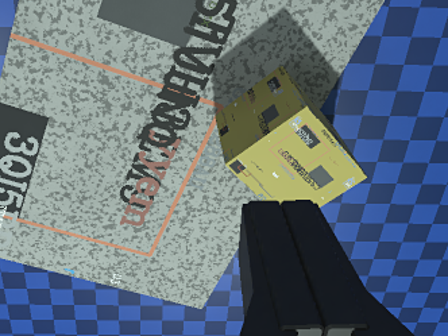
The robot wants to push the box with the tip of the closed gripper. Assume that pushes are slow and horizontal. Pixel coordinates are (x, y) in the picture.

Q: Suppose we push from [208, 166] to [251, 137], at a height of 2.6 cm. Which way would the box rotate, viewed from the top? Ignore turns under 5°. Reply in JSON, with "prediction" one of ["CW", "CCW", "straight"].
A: {"prediction": "CW"}

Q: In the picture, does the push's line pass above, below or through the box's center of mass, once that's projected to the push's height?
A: Above it

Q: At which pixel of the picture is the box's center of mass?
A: [284, 143]

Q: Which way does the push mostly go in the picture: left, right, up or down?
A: right
